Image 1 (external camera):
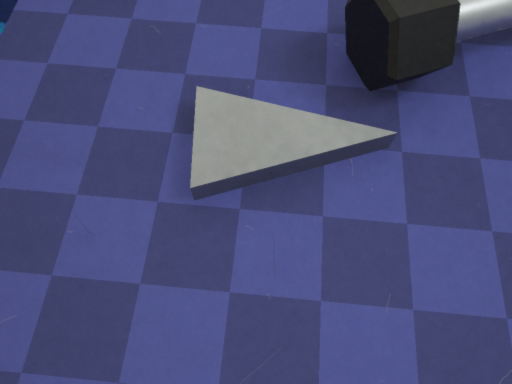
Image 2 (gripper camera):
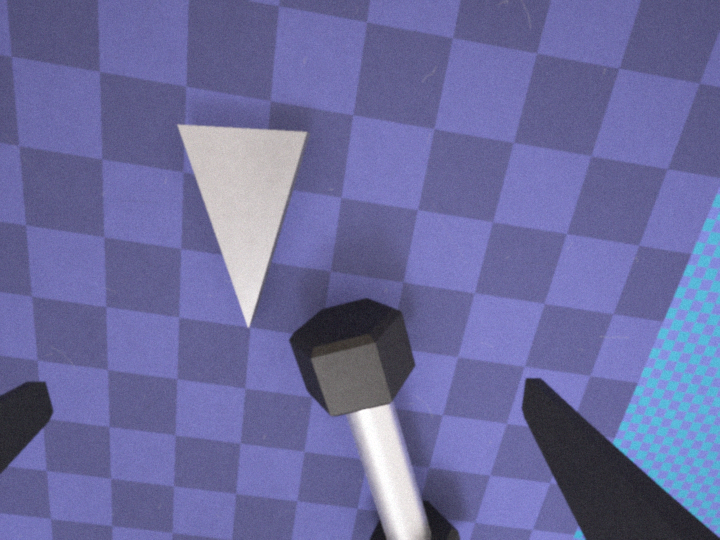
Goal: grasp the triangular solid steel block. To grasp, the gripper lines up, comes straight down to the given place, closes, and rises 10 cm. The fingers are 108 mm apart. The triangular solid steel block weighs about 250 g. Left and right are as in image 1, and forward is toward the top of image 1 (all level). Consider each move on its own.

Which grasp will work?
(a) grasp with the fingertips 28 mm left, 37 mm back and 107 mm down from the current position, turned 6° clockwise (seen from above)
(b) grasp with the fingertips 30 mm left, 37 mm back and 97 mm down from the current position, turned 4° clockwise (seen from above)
(a)

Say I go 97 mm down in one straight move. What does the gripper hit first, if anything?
Nothing

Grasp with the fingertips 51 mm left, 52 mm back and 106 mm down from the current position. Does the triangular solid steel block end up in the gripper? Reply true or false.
true

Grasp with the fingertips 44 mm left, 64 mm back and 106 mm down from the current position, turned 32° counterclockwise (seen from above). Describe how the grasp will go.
It slips out as the fingers close.

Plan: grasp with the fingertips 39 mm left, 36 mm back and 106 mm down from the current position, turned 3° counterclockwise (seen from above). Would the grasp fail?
No

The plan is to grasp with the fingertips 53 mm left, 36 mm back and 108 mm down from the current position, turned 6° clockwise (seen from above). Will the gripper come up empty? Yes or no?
No

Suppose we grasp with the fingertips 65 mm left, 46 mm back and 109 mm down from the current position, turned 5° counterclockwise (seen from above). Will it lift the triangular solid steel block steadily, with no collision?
No

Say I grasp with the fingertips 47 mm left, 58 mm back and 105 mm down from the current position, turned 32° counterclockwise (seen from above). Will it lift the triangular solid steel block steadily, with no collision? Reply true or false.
false

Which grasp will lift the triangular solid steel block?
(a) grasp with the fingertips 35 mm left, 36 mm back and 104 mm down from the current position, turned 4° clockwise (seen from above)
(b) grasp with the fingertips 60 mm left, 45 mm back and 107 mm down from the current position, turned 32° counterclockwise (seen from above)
(a)

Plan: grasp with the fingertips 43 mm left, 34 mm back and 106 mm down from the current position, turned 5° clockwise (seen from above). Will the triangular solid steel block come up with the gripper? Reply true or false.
true
